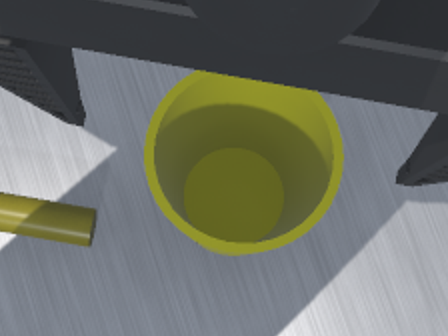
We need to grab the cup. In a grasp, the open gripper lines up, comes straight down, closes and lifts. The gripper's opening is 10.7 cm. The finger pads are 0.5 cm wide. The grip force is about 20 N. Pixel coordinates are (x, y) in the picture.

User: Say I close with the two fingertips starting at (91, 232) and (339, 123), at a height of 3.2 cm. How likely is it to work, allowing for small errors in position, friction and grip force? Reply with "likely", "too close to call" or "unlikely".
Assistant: likely
